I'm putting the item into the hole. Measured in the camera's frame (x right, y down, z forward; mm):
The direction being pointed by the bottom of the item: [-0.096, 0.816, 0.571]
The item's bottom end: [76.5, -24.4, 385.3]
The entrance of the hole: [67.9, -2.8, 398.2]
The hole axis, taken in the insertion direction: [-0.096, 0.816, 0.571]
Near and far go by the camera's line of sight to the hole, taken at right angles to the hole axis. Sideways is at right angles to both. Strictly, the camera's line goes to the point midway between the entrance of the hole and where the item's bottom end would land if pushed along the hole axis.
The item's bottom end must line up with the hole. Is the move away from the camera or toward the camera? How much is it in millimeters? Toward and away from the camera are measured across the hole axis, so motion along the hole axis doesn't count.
Toward, 3.4 mm

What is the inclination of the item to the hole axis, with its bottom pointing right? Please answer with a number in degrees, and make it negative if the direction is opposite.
0.0

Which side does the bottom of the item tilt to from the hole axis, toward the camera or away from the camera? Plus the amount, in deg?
0.0°

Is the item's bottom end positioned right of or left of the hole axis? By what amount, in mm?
Right, 5.4 mm
